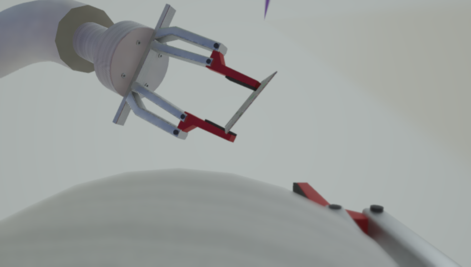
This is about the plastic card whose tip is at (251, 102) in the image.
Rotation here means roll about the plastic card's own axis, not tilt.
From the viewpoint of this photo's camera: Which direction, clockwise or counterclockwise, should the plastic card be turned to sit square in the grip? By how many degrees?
Counterclockwise, 14°
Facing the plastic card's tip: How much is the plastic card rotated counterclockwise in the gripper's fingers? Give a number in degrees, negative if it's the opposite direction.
-14
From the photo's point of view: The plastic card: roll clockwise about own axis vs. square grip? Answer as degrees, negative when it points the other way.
14
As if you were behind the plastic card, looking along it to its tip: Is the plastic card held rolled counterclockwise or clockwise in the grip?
Counterclockwise
